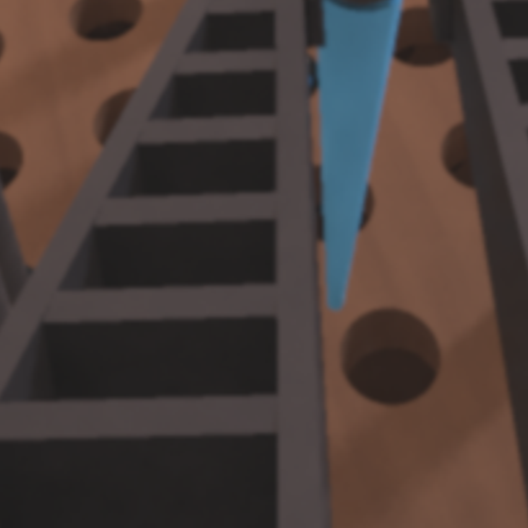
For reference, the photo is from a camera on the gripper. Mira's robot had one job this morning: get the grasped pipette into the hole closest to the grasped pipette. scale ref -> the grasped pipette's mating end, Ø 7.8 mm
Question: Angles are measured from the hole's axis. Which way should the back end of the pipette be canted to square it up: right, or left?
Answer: It should be canted left.

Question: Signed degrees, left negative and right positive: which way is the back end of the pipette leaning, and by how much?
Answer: +8.2°

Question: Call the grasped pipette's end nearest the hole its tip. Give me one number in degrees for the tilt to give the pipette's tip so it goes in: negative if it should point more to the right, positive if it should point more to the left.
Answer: -8.2°

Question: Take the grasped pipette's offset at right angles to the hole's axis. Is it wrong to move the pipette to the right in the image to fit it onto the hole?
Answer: No

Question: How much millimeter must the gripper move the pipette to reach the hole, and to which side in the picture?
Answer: 5.0 mm to the right

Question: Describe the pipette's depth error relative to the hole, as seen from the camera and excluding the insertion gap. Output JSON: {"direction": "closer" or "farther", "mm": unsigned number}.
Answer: {"direction": "closer", "mm": 3.1}

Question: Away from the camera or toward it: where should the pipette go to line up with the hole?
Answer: Away from it

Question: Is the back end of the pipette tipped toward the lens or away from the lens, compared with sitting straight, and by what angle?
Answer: Away from the lens, 5.9°

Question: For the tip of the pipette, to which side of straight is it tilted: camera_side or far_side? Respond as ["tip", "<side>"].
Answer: ["tip", "camera_side"]
